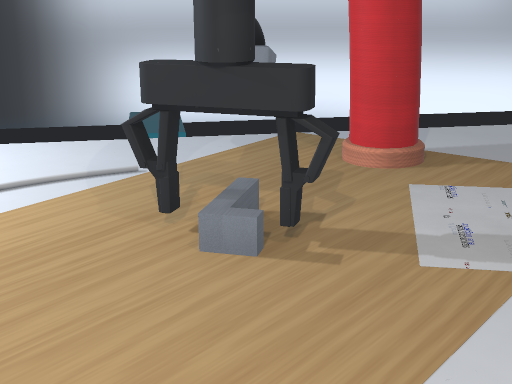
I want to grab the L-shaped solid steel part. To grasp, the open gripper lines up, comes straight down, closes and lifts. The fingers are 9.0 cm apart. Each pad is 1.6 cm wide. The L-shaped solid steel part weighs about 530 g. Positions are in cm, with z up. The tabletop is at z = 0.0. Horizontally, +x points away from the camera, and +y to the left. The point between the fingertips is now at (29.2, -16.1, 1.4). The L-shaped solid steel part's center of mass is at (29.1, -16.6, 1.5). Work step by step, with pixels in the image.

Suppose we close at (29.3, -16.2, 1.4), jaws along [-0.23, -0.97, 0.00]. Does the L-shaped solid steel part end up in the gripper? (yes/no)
Open fingertips: (173, 212) and (285, 219)
Their height above the table: 1.4 cm
Way in: clear.
The fingers overlap it by 1.5 cm from their tips.
Width at the pads: 1.8 cm
Once gripped, the pads press on it head-on.
Weight: about 530 g
Center of mass: (233, 215), 0.4 cm horizontally from the middle of where it's gripped
The pads can hold that.
Answer: yes
